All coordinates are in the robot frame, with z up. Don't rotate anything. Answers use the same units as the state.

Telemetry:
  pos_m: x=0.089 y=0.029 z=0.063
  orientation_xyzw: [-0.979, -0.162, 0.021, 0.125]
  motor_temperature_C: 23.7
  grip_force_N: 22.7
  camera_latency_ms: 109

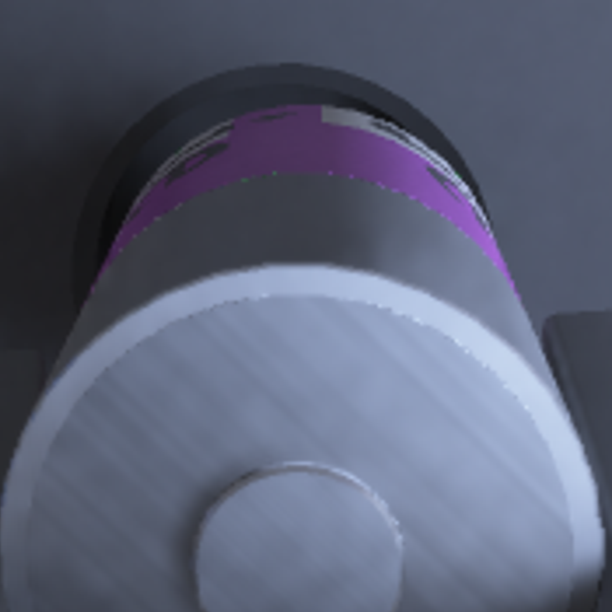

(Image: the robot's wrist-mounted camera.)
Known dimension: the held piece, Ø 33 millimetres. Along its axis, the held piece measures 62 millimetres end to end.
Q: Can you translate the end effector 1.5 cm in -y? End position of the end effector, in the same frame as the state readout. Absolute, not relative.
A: x=0.089 y=0.014 z=0.063
